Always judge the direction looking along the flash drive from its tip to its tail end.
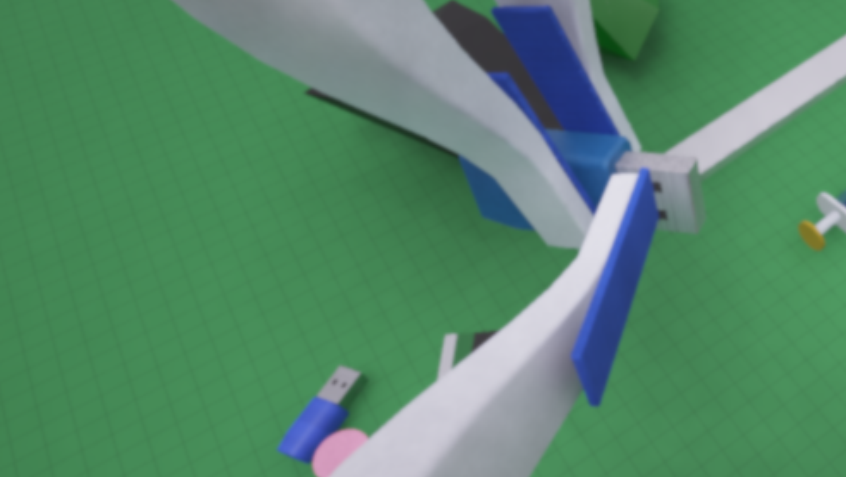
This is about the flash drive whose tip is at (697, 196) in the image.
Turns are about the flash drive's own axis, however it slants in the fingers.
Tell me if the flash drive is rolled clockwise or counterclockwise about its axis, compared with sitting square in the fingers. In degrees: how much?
clockwise, 17°
